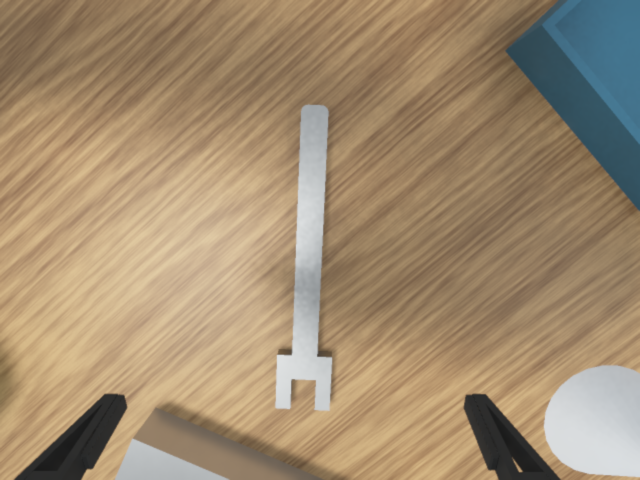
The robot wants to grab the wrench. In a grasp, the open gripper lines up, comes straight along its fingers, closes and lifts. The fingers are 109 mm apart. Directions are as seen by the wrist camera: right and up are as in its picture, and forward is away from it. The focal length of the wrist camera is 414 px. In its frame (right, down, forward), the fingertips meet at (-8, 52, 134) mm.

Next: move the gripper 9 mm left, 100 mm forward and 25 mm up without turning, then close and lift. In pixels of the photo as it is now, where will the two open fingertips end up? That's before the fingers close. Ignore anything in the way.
(192, 287) and (385, 286)

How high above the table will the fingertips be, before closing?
4 mm

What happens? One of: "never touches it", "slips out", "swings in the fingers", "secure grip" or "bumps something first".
secure grip

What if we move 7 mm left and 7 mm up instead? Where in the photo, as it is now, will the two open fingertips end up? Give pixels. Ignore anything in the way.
(105, 378) and (442, 378)

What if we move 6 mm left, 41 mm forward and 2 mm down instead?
(157, 367) and (414, 367)

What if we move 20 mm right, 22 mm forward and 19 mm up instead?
(206, 326) and (496, 326)
